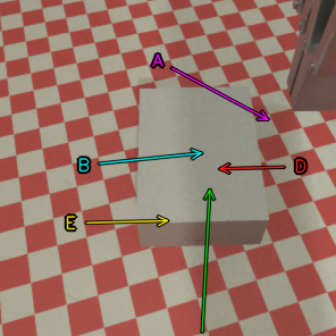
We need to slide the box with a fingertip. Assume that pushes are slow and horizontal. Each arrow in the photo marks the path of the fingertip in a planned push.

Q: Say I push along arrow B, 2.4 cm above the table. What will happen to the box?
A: It slides along with almost no turn.
